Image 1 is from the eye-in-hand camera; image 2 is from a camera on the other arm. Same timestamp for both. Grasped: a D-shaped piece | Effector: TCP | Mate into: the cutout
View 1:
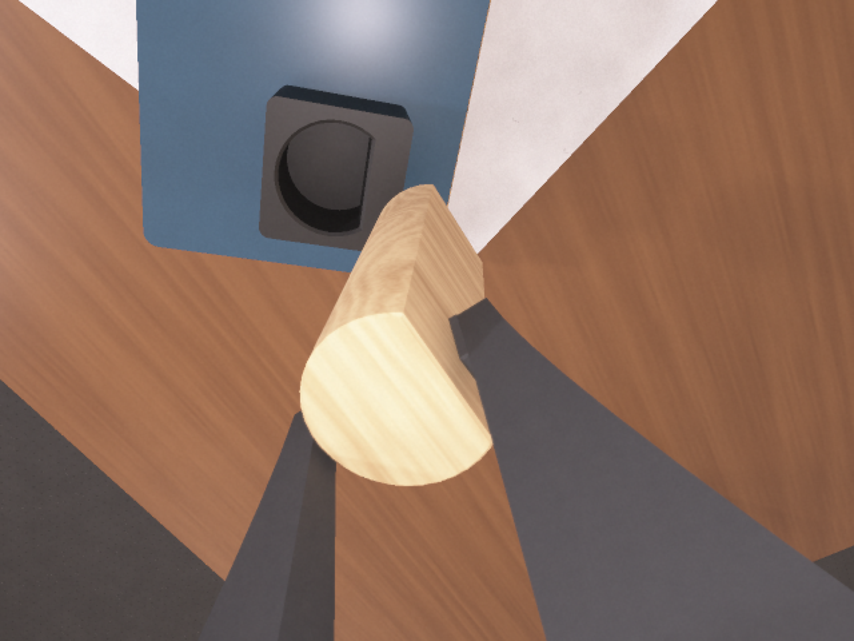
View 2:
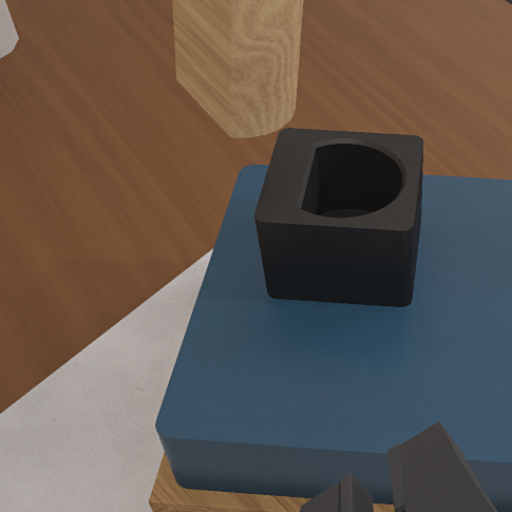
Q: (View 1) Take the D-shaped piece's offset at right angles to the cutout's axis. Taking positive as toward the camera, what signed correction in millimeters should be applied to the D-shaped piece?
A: +15.9 mm
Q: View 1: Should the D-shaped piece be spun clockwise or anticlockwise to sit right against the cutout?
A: clockwise
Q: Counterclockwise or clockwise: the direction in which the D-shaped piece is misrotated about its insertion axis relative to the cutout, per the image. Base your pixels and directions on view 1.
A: counterclockwise
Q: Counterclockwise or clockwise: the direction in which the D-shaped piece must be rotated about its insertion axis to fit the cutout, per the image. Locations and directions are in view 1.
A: clockwise
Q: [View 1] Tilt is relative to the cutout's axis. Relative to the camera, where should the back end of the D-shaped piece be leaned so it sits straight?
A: Away from the camera
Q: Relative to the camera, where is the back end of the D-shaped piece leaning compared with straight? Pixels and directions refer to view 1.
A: Toward the camera
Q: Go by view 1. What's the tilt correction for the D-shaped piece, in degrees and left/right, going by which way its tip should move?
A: 9° left
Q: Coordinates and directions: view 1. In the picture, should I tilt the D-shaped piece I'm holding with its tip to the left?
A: Yes
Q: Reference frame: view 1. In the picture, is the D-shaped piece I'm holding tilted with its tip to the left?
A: No
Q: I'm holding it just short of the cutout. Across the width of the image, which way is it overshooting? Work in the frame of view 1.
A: To the right.
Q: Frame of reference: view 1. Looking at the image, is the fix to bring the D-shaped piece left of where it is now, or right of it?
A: The fix is to bring it left.
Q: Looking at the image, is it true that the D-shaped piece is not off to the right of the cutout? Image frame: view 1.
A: No
